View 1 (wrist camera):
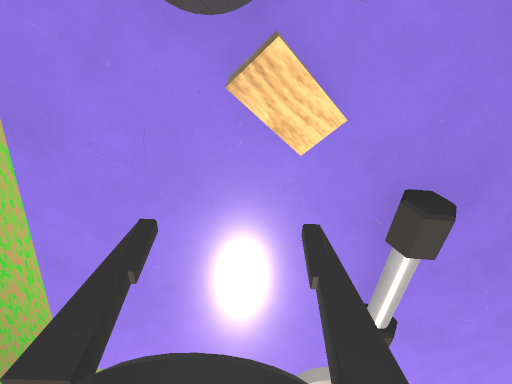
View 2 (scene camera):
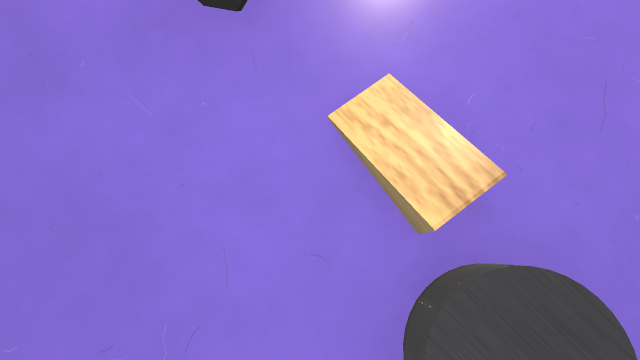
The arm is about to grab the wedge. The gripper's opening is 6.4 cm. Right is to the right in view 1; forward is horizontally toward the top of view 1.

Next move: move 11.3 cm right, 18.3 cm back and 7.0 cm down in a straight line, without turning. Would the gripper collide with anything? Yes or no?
No
